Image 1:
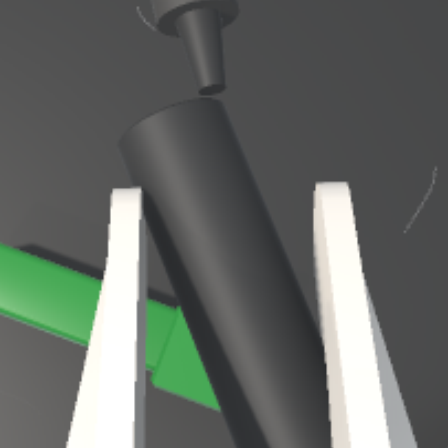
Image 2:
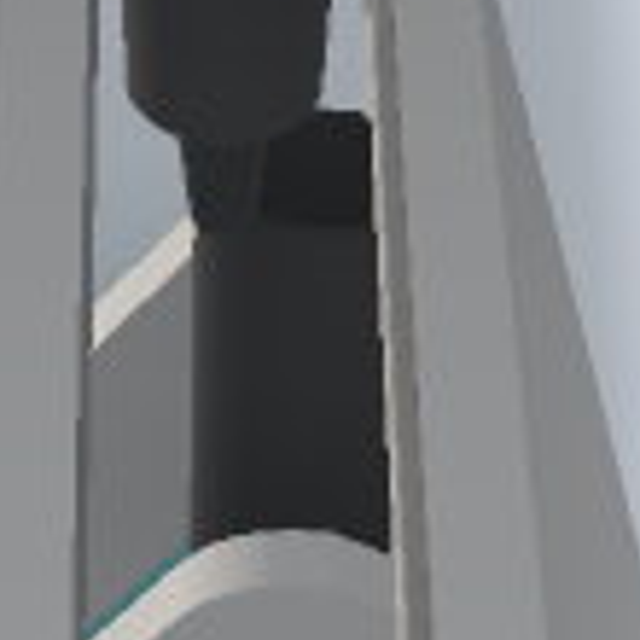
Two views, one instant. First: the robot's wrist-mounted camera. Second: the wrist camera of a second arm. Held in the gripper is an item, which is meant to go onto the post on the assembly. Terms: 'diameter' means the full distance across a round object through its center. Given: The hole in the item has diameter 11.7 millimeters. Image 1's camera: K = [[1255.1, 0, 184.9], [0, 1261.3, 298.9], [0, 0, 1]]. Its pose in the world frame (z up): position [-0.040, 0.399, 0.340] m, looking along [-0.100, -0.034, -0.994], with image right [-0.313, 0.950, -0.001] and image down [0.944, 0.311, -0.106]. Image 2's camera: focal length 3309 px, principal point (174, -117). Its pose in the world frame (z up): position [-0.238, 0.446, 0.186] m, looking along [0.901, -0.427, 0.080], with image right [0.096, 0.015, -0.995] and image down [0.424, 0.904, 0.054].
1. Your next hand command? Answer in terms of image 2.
Swing the item's tail end 11 deg farther from the camera, pivoting on its leading end. Shift the item 5.3 mm left and 5.4 mm closer to the camera. Then push it straight on.
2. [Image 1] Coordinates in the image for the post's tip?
(212, 90)
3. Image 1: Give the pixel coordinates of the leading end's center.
(170, 125)
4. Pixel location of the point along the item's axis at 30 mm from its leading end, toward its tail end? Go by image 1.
(264, 357)
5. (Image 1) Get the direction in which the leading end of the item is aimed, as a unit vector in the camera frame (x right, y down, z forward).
[-0.36, -0.91, 0.19]
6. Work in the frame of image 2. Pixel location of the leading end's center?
(325, 169)
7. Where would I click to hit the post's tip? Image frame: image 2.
(221, 215)
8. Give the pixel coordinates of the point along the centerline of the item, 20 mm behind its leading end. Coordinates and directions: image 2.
(315, 483)
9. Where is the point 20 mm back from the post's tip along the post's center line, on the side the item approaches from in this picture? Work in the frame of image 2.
(216, 487)
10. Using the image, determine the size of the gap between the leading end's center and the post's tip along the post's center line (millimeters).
1.4 mm
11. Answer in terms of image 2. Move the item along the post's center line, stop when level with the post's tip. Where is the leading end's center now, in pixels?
(326, 149)
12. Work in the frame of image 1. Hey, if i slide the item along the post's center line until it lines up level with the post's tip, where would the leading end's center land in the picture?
(168, 114)
